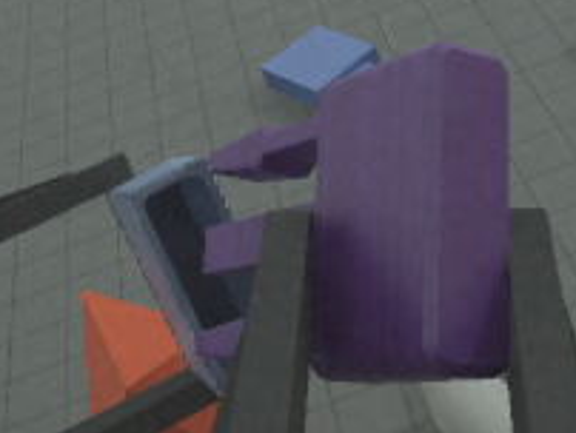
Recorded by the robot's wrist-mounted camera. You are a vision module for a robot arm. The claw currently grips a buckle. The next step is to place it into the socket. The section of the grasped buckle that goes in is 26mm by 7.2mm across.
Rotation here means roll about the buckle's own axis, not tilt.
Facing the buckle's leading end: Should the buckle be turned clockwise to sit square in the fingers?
Yes
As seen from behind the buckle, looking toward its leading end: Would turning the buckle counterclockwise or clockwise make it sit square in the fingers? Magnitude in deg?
Counterclockwise, 2.6°
